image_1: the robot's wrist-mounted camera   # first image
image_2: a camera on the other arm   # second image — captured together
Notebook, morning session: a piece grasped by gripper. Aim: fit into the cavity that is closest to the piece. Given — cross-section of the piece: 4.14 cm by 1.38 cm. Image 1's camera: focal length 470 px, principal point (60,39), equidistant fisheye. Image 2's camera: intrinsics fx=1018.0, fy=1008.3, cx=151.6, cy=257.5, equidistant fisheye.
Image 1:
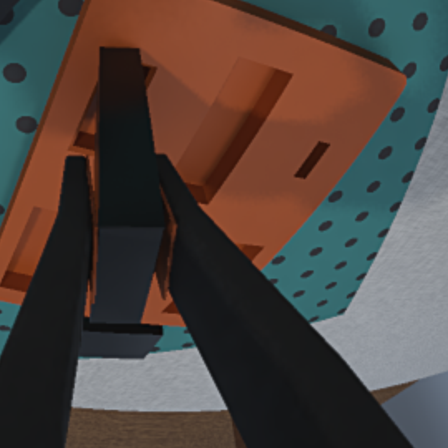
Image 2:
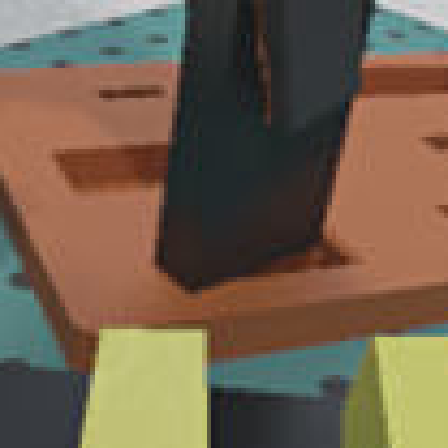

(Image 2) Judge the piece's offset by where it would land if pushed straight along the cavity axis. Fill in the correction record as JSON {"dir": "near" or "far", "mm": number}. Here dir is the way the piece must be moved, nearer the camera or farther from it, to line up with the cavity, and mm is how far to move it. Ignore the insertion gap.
{"dir": "far", "mm": 4.0}

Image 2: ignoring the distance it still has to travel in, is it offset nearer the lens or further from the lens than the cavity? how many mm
nearer the lens, 4.0 mm

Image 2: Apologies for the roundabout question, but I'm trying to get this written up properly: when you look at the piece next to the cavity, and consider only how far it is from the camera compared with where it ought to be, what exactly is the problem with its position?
It's too close to the camera

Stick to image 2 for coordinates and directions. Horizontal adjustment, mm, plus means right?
5.7 mm

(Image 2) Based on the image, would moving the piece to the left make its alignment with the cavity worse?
Yes

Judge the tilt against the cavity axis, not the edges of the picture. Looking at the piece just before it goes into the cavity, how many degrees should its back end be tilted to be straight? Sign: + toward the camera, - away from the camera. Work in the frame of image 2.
-2°

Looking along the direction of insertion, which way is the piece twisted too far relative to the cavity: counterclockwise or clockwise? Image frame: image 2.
counterclockwise
